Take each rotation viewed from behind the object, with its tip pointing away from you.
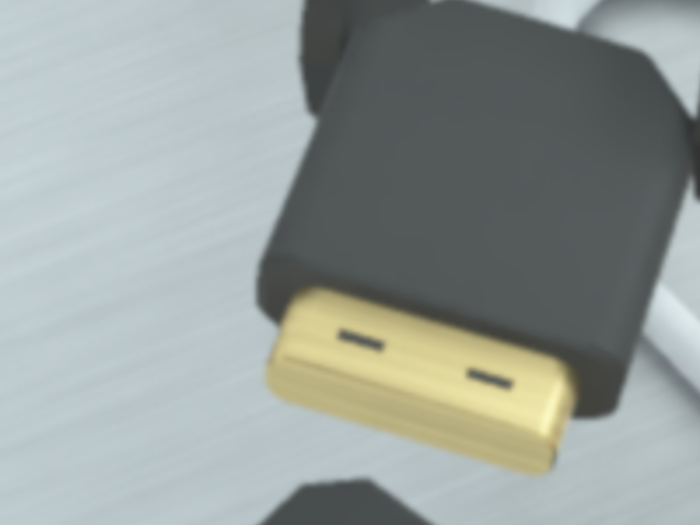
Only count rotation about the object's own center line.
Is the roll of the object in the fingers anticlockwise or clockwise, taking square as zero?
Anticlockwise
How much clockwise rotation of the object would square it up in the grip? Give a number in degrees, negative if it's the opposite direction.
8.1
